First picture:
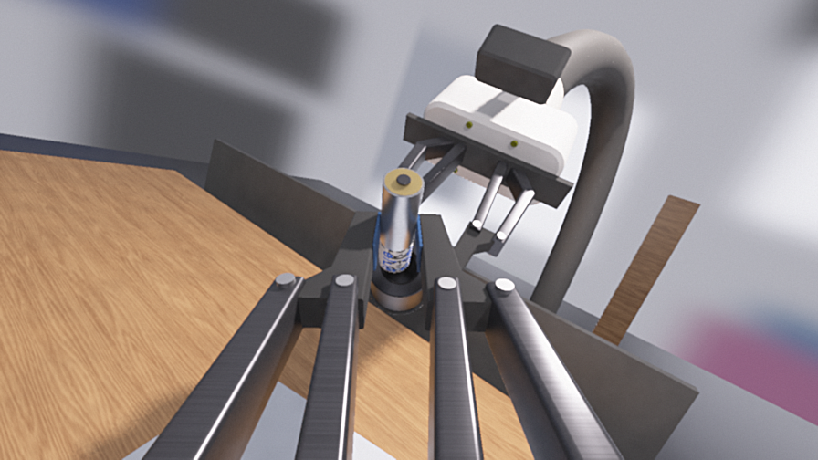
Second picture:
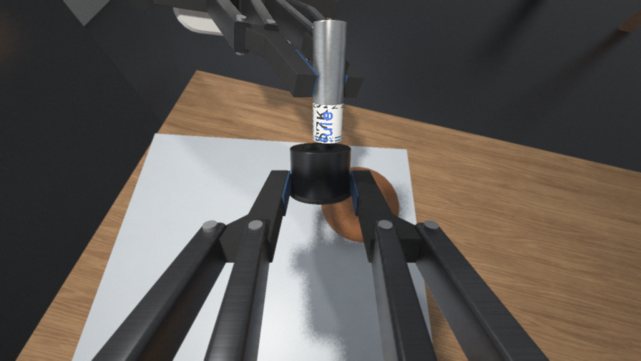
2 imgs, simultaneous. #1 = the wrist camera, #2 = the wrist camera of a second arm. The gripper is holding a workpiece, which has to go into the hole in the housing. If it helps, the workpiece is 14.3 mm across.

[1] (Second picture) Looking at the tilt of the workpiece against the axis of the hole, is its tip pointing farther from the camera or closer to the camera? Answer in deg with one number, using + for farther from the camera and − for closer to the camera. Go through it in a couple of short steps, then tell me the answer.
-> Tip at (327, 139)
50 mm back along its center line: (330, 22)
If it were straight, that would be at (328, 25)
The difference has a component of 4.6 px closer to the camera
At about 0.69 px/mm, that's 4.6 / 0.69 = 6.7 mm
Its tail end leans asin(6.7 / 50) = 8° that way, so its tip points farther from the camera
=> 8
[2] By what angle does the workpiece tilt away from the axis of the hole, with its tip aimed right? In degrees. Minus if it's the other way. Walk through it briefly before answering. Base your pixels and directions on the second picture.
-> Tip at (327, 139)
50 mm back along its center line: (330, 22)
If it were straight, that would be at (328, 25)
The difference has a component of 1.7 px right
At about 2.34 px/mm, that's 1.7 / 2.34 = 0.7 mm
Its tail end leans asin(0.7 / 50) = 1° that way, so its tip points left
=> -1
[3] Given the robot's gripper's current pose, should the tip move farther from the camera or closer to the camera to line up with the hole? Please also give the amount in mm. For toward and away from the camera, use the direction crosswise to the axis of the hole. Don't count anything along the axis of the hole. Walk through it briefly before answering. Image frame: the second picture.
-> The second picture: tip at (327, 139), hole at (320, 147)
The first picture: tip at (394, 259), hole at (400, 265)
Let g be the gap along the axis, d the offset away from the second picture's camera, and s the offset to the right in the second picture
s ≈ 3.4 mm
In the second picture it looks 3.7 mm out along the axis: 0.98 g + 0.17 d = 3.7
In the first picture it looks 2.8 mm out along the axis: 0.4 g - 0.8 d + 0.44 s = 2.8
Solving: g = 3.7 mm, d = 0.2 mm
=> closer, 0.2 mm
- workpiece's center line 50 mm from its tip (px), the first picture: (403, 181)
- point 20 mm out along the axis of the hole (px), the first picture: (401, 246)
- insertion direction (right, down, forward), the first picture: [-0.05, 0.50, 0.86]
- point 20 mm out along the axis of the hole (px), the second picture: (320, 105)
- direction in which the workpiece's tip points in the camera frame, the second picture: [-0.01, 0.90, 0.43]
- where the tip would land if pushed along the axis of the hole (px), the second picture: (327, 147)
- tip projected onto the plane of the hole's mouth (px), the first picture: (393, 262)
